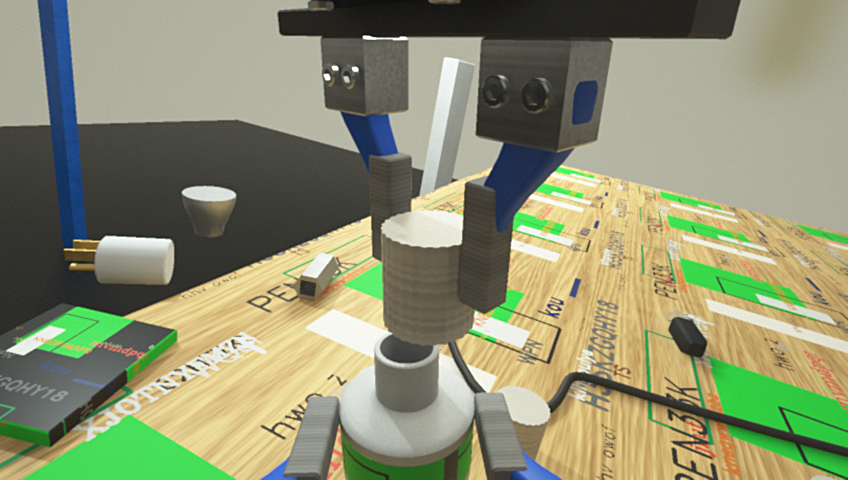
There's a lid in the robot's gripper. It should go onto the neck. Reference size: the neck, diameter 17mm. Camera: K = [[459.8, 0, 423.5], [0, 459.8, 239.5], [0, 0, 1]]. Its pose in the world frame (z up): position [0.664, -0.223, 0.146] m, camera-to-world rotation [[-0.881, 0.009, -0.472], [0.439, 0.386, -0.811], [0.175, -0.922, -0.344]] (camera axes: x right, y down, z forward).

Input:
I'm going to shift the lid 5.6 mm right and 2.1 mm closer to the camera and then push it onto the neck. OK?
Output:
Not yet. That move goes the wrong way. Shift the lid 5.6 mm left and 2.1 mm closer to the camera. Then push it straight on.
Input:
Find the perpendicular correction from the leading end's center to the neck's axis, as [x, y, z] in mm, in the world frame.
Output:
[5.9, -0.5, -1.0]
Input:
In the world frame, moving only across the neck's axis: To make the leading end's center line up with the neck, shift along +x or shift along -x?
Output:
+x
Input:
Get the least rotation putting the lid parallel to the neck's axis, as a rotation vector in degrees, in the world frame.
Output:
[0, 0, 0]
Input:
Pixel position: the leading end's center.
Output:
(428, 318)
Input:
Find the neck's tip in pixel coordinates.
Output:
(406, 346)
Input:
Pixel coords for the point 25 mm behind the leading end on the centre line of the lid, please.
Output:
(430, 227)
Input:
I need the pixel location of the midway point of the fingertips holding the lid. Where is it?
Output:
(432, 277)
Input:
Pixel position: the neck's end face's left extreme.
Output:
(373, 346)
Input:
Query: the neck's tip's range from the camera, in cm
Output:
12.2 cm
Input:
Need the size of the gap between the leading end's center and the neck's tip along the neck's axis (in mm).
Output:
7.2 mm
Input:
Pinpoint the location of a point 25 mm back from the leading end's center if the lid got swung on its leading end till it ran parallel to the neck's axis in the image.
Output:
(430, 227)
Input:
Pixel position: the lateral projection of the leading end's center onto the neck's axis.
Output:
(406, 322)
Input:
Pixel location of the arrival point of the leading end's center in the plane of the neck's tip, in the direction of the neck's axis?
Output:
(428, 341)
